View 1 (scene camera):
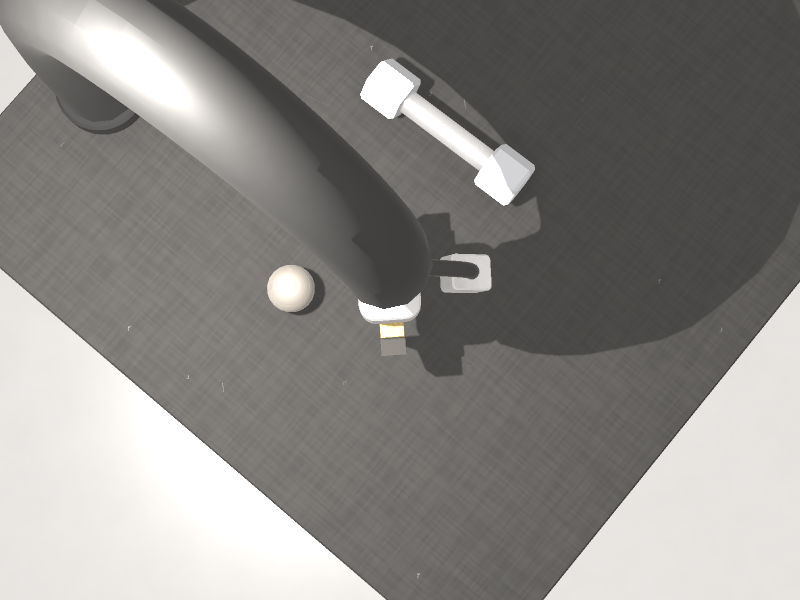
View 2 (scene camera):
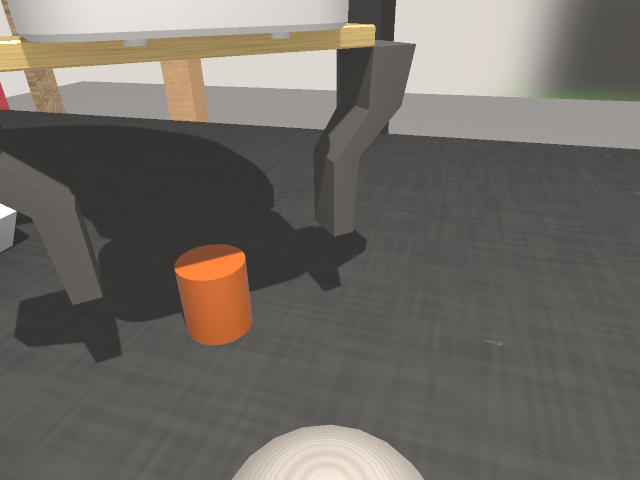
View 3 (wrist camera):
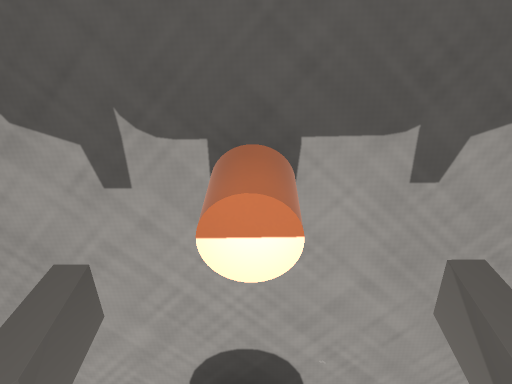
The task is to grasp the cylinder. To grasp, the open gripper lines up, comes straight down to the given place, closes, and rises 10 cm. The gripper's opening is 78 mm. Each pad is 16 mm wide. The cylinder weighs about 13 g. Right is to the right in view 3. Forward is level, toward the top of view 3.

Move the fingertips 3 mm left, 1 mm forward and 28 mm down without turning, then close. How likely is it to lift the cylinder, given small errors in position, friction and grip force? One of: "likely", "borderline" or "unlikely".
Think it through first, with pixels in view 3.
Open fingertips: (120, 223) and (390, 219)
Their height above the table: 8 mm
Way in: clear.
The fingers overlap it by 21 mm from their tips.
Width at the pads: 24 mm
Once gripped, the pads press on it head-on.
Weight: about 13 g
Center of mass: (251, 208), 7 mm horizontally from the middle of where it's gripped
The pads can hold that.
Answer: likely

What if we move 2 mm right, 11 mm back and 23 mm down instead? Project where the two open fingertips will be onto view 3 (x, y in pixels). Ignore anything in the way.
(140, 267) and (406, 264)
